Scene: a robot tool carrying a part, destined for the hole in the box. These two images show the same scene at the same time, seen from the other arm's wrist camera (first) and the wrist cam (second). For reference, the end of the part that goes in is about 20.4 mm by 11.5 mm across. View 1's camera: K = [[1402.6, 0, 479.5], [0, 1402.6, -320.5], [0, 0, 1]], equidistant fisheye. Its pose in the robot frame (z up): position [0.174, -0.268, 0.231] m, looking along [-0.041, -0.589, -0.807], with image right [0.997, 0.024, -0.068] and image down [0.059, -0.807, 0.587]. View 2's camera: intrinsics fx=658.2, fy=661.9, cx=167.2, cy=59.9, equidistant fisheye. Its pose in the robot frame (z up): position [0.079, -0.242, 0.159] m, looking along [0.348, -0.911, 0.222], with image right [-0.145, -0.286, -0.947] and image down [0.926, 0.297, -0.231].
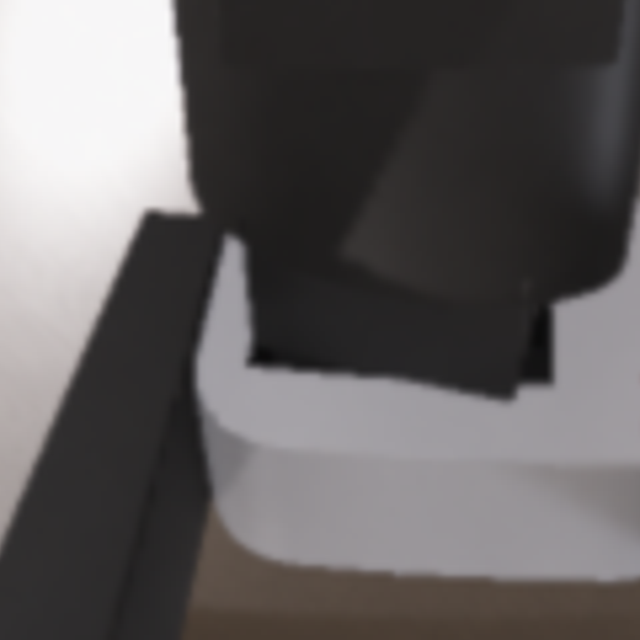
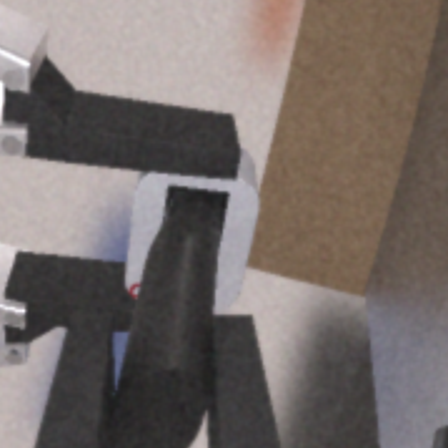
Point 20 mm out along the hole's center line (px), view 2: (189, 284)
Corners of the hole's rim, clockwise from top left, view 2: (167, 184), (230, 192), (214, 271), (156, 264)
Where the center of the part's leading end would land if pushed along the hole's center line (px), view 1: (400, 328)
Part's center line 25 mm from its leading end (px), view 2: (173, 299)

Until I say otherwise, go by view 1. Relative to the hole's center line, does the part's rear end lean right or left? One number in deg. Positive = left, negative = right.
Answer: 0
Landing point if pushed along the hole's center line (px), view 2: (184, 228)
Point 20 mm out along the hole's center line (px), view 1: (407, 124)
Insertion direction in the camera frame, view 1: [-0.04, 0.92, 0.39]

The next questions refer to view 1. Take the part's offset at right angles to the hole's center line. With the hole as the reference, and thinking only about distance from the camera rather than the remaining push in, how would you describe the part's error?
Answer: Closer to the camera than the target
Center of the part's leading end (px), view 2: (184, 229)

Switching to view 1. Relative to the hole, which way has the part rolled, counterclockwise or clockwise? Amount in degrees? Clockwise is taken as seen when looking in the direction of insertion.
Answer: 11° clockwise

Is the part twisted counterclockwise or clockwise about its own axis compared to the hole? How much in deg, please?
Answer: 11° clockwise
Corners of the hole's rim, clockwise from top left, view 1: (271, 237), (552, 255), (554, 387), (244, 367)
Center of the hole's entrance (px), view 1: (405, 311)

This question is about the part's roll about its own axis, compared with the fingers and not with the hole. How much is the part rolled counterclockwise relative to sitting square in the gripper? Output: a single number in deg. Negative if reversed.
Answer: -16
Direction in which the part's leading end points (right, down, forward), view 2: [0.11, -0.35, 0.93]
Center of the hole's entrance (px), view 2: (192, 230)
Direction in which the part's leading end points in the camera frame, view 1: [-0.05, 0.90, 0.43]
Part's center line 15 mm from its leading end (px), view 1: (403, 194)

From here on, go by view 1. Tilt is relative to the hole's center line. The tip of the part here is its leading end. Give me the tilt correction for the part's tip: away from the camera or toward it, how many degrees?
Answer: Toward the camera, 3°

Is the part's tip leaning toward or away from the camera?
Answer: It's leaning away from the camera.
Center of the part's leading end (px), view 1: (400, 323)
